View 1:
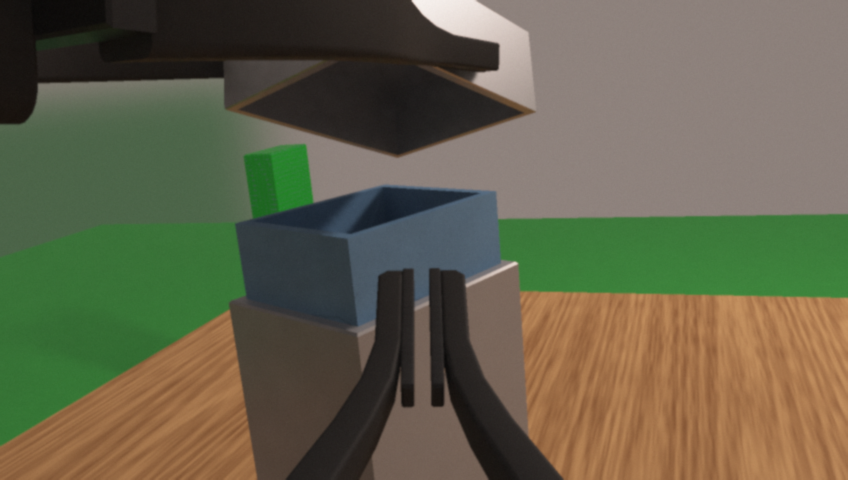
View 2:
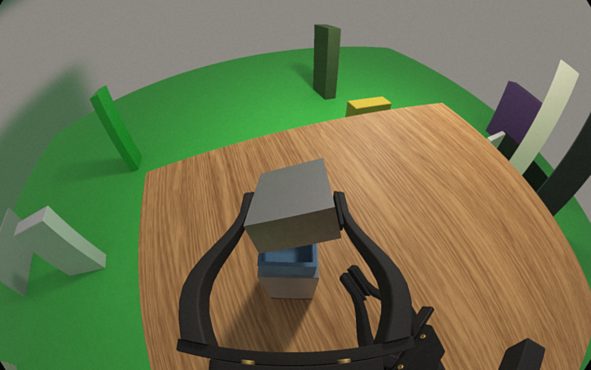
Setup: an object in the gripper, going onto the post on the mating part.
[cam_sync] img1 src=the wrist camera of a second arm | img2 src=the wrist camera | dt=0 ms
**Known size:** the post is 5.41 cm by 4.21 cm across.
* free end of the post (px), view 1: [369, 206]
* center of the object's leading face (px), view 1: [387, 111]
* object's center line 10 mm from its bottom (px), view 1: [384, 73]
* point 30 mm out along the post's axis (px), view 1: [356, 89]
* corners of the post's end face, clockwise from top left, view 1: [234, 223], [384, 184], [496, 191], [347, 238]
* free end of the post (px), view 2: [288, 232]
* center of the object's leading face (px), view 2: [299, 214]
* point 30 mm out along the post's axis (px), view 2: [285, 211]
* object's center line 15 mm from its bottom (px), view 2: [292, 196]
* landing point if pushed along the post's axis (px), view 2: [299, 231]
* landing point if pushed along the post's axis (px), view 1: [396, 207]
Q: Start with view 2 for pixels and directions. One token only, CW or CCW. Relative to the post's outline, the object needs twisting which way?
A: CW
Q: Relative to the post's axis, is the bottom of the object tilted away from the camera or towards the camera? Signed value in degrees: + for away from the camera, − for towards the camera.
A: -21
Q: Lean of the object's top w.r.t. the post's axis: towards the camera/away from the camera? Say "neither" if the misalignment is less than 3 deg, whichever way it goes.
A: away
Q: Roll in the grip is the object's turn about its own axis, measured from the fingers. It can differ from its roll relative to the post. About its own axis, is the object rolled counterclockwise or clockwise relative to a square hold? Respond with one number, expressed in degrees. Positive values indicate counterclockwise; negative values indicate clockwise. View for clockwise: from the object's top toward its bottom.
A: -2
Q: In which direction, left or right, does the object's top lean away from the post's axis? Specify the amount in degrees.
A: left, 14 deg
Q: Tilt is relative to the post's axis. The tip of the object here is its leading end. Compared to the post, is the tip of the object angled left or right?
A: Right.
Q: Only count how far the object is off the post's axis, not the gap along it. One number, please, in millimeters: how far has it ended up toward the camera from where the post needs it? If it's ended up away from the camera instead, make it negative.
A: -1 mm
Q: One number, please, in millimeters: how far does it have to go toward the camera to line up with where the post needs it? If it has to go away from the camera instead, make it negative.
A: +1 mm
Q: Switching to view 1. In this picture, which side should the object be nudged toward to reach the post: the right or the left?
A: It should be nudged toward the left.
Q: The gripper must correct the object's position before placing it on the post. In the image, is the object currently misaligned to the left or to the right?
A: To the right
